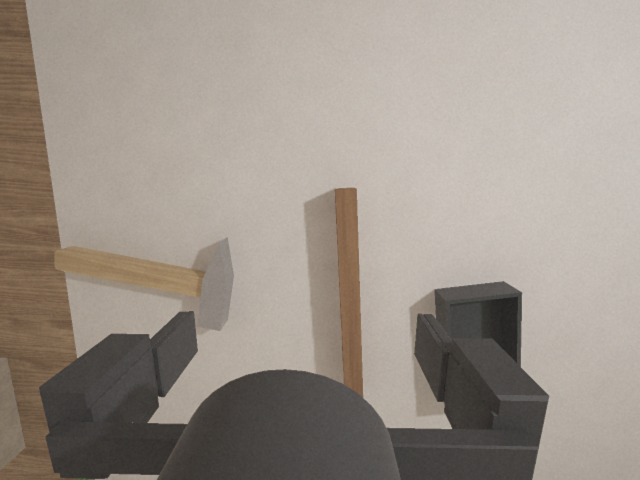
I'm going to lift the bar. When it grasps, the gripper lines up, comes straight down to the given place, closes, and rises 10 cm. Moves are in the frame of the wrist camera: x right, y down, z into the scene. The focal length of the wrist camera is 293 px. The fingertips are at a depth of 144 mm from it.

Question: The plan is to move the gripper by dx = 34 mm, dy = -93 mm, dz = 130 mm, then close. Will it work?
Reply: Yes.

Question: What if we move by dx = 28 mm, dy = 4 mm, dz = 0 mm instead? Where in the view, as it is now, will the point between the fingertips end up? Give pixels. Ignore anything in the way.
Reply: [362, 340]

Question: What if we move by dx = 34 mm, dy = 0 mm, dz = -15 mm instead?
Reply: [381, 343]

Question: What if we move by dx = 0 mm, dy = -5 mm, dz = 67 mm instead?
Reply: [309, 296]

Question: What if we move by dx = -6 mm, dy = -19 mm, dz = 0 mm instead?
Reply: [292, 293]

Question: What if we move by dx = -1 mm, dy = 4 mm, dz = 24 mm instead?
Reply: [305, 327]

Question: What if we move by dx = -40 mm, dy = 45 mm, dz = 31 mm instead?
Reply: [241, 390]

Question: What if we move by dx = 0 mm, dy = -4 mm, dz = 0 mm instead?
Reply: [305, 324]

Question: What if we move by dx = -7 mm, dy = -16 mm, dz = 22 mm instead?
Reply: [295, 291]
